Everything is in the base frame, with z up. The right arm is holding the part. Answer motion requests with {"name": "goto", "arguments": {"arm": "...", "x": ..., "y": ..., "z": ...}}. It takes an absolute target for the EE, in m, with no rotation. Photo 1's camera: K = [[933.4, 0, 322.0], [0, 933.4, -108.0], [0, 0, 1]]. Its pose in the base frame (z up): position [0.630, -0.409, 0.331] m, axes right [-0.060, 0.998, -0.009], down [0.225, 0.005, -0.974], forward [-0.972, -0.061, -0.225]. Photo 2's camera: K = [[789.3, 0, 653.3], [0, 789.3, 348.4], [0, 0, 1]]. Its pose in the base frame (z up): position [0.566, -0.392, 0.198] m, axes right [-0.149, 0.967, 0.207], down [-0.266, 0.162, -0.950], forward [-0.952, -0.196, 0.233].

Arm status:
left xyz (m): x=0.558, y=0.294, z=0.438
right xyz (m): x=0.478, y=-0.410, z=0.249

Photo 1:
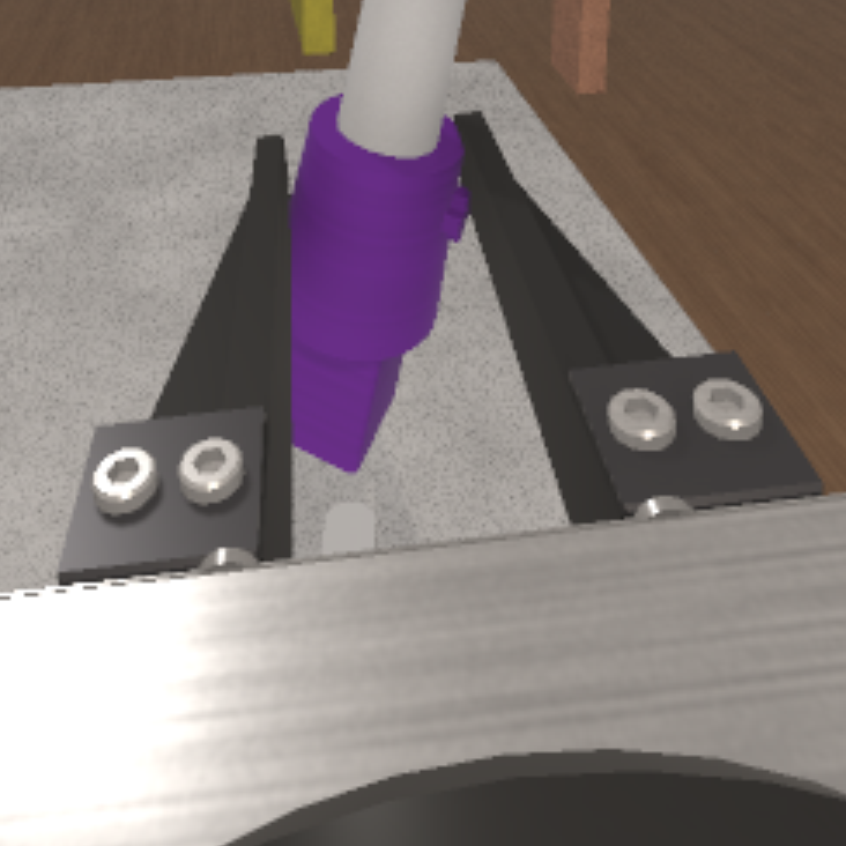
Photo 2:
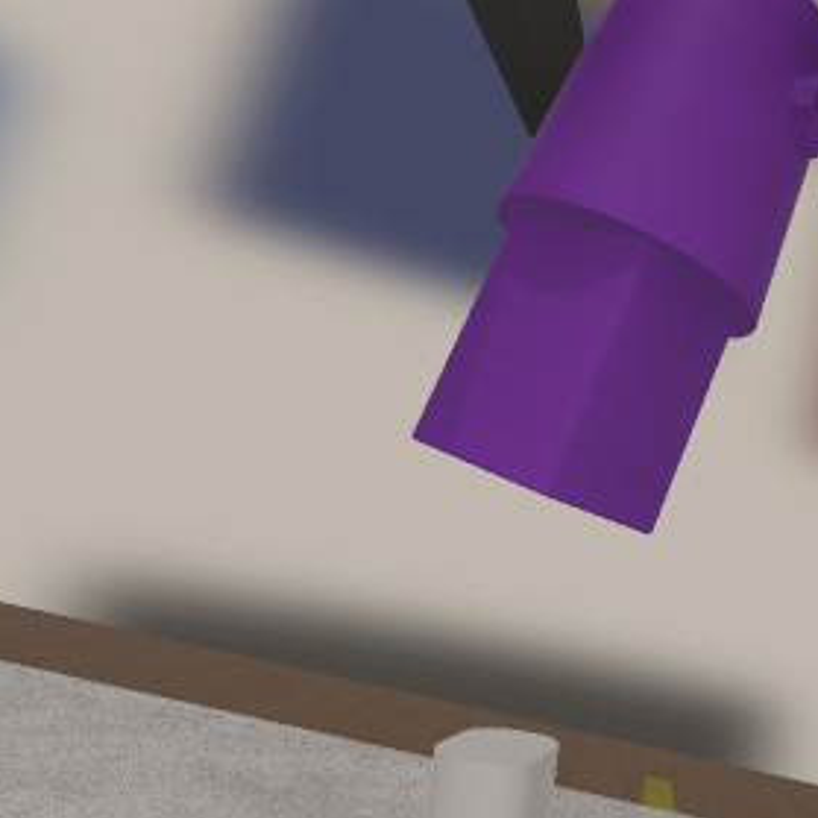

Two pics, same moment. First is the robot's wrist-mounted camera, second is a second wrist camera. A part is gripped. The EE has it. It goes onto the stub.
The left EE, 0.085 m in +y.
{"name": "goto", "arguments": {"arm": "left", "x": 0.558, "y": 0.379, "z": 0.438}}
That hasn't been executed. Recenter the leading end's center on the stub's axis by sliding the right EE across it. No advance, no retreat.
{"name": "goto", "arguments": {"arm": "right", "x": 0.481, "y": -0.409, "z": 0.249}}
